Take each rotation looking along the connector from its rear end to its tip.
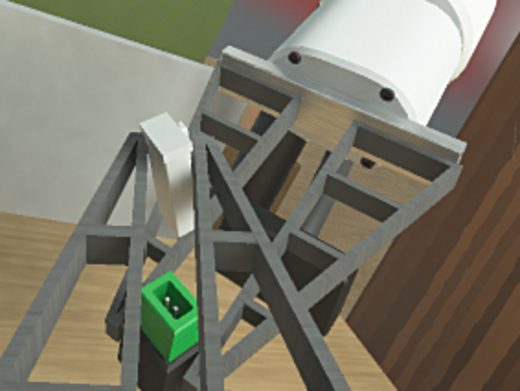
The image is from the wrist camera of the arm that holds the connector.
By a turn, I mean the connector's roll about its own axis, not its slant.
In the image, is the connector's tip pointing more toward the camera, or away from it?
Away

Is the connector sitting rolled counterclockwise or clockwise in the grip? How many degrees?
Counterclockwise, 28 degrees
